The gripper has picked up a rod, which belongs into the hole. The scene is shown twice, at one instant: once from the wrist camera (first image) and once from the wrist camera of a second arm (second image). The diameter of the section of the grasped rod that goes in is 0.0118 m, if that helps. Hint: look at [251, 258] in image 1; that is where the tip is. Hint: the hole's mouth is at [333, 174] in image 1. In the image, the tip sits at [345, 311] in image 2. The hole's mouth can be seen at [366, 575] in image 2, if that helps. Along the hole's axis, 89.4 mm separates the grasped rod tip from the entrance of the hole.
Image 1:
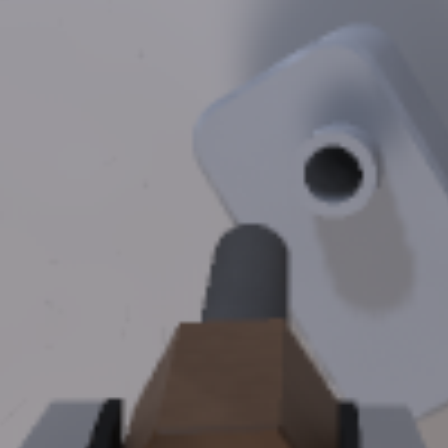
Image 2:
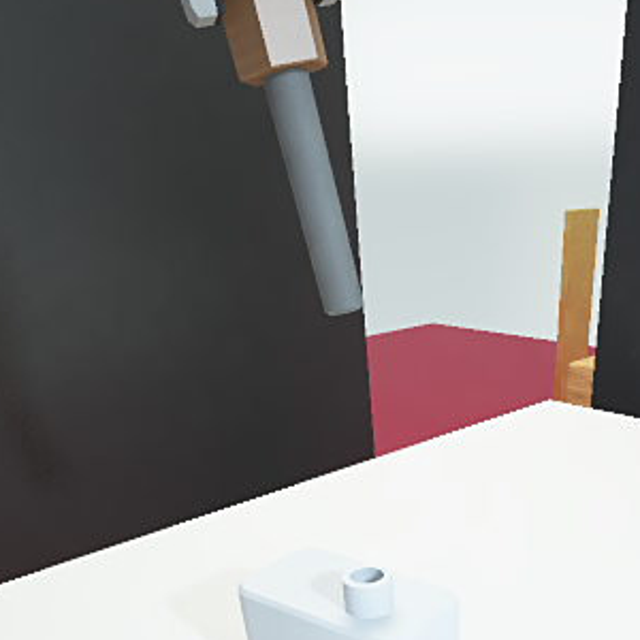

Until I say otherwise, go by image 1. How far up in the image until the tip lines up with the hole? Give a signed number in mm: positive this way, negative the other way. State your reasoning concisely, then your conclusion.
Tip at [251, 258], hole at [333, 174]
Gap along the axis ≈ 89.4 mm
Pushed straight in, it lands at [332, 165]
Its miss has a component of 9.6 px up in the image
Scale that way ≈ 4.64 px/mm
Offset = 9.6 / 4.64 = 2.1 mm
So: -2.1
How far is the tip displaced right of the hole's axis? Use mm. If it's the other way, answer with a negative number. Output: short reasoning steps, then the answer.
Tip at [251, 258], hole at [333, 174]
Gap along the axis ≈ 89.4 mm
Pushed straight in, it lands at [332, 165]
Its miss has a component of 0.1 px left
Scale that way ≈ 4.66 px/mm
Offset = 0.1 / 4.66 = 0.0 mm
So: 0.0
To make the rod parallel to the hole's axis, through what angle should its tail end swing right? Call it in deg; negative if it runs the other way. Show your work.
Tip at [251, 258]
50 mm back along its center line: [238, 380]
If it were straight, that would be at [171, 348]
The difference has a component of 64.9 px right
At about 8.06 px/mm, that's 64.9 / 8.06 = 8.1 mm
Its tail end leans asin(8.1 / 50) = 9° that way, so its tip points left
So: -9
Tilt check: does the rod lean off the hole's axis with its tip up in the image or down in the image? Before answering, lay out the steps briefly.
Tip at [251, 258]
50 mm back along its center line: [238, 380]
If it were straight, that would be at [171, 348]
The difference has a component of 30.9 px down in the image
At about 7.98 px/mm, that's 30.9 / 7.98 = 3.9 mm
Its tail end leans asin(3.9 / 50) = 4° that way, so its tip points up in the image
So: up
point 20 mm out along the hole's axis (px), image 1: [319, 191]
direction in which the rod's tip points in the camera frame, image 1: [-0.01, -0.22, 0.98]
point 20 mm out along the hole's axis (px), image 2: [362, 525]
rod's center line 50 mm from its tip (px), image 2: [293, 106]
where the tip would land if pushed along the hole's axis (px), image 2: [368, 577]
